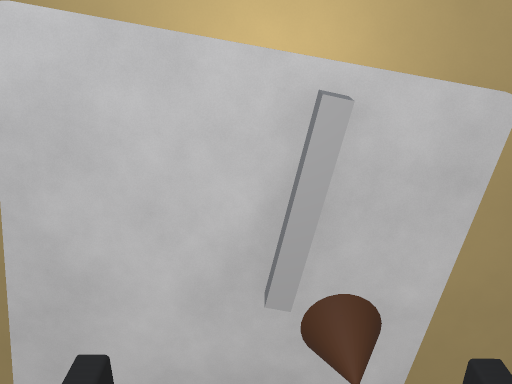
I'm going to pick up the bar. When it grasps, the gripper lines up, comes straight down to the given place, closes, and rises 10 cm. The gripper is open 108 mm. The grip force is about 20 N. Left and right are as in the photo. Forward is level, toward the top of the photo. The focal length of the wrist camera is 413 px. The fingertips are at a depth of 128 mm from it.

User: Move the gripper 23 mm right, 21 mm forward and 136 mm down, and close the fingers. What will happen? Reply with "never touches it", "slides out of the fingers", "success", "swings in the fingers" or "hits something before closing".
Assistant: success

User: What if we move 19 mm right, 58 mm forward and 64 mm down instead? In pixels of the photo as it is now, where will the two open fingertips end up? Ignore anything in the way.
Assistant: [193, 140] and [463, 143]
